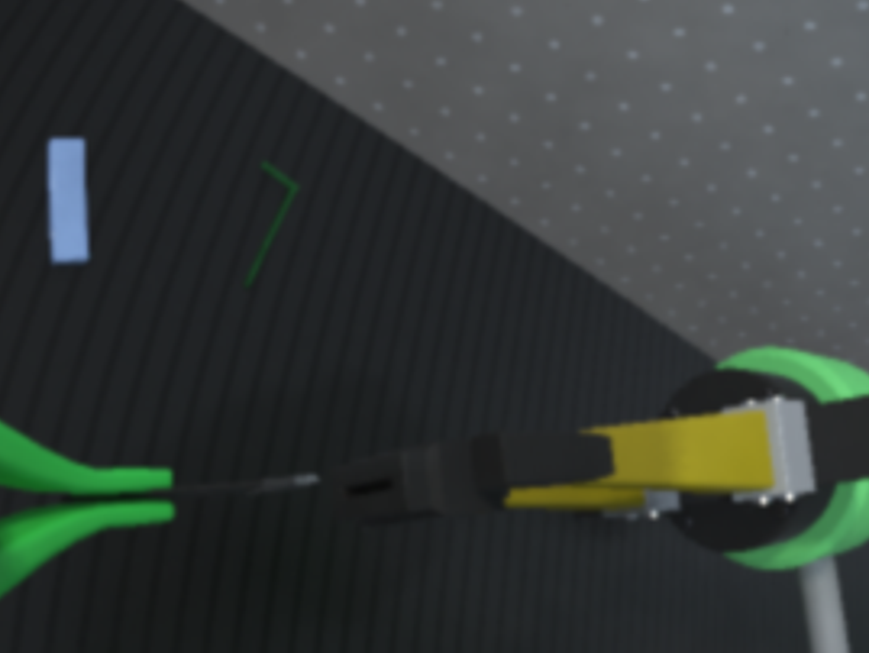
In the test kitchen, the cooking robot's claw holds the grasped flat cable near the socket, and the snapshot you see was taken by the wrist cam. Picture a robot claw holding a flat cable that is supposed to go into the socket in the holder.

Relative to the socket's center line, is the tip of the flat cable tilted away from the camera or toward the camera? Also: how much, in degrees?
toward, 11 degrees
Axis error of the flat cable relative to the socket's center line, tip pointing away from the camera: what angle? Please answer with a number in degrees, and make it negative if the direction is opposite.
-11
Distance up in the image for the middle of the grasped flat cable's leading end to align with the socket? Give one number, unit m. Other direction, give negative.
-0.0016
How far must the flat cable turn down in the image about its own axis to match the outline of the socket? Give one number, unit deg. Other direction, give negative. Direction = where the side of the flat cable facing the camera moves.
-1
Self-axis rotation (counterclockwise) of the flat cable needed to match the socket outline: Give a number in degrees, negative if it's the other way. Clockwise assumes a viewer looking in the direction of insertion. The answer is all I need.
+1
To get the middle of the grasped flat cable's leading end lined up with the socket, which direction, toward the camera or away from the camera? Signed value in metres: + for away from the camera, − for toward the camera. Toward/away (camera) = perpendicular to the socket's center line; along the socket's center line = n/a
-0.0050
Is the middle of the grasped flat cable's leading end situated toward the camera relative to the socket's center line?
no
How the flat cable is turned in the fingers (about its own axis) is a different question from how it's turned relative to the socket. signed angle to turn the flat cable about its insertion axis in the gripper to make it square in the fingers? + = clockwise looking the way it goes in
+7°
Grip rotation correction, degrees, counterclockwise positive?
-7°
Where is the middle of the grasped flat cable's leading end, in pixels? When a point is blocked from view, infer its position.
(303, 482)
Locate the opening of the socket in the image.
(366, 488)
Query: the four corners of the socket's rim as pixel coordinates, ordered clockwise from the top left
(342, 488), (391, 478), (392, 489), (343, 498)
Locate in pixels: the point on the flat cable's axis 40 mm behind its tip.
(84, 499)
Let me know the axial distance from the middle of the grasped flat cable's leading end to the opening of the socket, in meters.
0.0105 m
